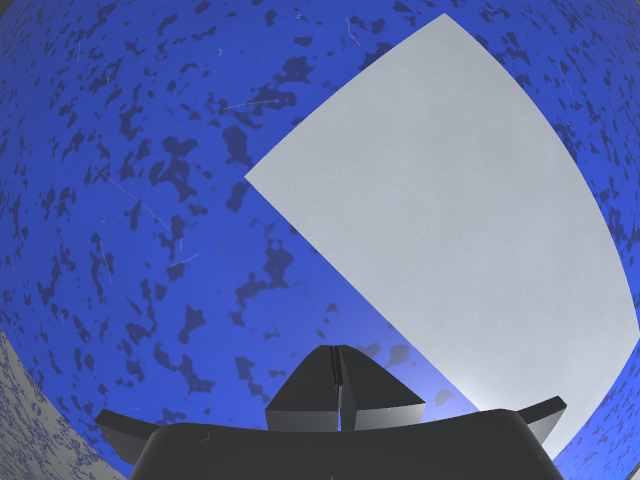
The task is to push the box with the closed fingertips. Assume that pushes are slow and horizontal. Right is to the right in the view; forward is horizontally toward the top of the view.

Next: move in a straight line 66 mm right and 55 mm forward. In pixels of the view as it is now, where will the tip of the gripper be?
(492, 215)

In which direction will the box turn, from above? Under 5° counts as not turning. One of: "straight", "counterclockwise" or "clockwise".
clockwise
